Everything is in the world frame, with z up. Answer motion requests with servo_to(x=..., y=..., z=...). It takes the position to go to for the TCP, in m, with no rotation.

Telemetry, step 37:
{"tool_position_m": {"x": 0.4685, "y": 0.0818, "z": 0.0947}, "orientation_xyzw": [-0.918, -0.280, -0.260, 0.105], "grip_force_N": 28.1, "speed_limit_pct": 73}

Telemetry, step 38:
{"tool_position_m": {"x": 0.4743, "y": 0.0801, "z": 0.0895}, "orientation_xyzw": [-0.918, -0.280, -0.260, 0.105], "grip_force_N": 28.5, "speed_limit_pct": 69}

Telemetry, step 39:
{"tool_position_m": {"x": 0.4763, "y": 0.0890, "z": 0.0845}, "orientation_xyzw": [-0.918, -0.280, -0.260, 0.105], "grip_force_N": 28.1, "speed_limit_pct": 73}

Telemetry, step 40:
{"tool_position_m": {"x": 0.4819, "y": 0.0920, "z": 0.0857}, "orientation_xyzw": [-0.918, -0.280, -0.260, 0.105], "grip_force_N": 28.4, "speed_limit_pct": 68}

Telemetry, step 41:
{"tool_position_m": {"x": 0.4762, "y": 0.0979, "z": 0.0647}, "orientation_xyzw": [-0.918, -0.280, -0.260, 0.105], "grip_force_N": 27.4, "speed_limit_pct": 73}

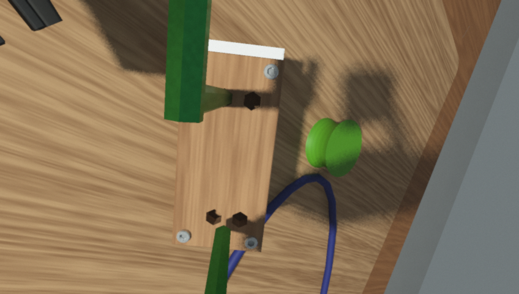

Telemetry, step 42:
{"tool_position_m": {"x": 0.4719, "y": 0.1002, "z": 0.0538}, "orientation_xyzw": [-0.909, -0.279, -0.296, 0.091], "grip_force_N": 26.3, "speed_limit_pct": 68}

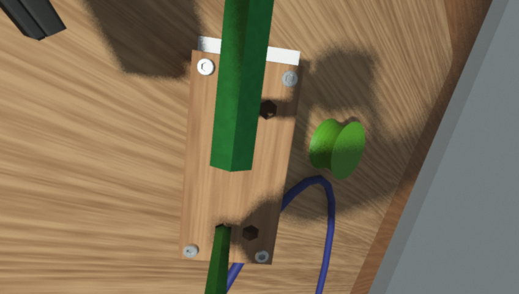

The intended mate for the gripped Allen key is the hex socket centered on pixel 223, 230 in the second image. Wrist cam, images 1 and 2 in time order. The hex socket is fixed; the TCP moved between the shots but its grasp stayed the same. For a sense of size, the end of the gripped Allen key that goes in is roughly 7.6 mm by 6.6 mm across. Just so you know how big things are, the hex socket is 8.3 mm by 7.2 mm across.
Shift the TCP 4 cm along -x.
servo_to(x=0.4319, y=0.1002, z=0.0538)
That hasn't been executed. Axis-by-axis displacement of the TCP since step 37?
{"x": 0.0034, "y": 0.0184, "z": -0.0409}
